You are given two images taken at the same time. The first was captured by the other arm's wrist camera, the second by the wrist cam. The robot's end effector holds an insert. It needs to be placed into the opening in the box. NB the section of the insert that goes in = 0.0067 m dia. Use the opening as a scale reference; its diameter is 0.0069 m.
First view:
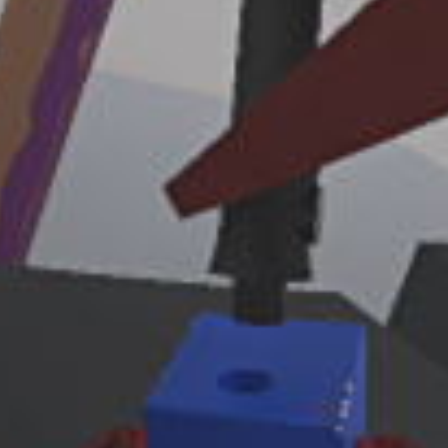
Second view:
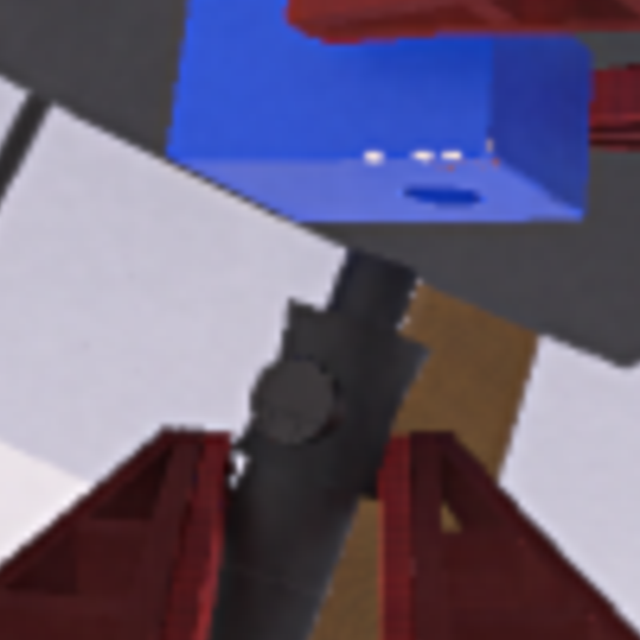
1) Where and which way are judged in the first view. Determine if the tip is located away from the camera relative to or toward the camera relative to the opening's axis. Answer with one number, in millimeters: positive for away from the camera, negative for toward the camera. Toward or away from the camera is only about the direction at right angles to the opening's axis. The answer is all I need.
4.5
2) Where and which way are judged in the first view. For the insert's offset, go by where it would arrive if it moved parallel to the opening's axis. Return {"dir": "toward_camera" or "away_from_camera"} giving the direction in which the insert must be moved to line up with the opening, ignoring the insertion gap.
{"dir": "toward_camera"}
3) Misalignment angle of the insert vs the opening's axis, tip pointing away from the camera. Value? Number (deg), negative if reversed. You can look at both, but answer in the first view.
-14.3
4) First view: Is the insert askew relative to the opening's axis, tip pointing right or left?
left
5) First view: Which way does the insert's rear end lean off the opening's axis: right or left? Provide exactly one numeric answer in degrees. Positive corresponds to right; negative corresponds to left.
4.4
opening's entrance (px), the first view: (245, 380)
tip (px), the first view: (257, 321)
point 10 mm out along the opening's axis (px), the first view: (244, 306)
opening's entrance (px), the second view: (442, 196)
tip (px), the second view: (383, 261)
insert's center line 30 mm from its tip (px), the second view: (266, 579)
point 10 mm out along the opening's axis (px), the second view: (433, 307)
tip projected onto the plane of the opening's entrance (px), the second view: (390, 194)
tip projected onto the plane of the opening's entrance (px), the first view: (257, 364)
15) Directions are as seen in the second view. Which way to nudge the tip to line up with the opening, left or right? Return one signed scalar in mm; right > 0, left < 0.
4.5
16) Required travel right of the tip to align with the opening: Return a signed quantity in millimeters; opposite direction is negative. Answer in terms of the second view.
4.5
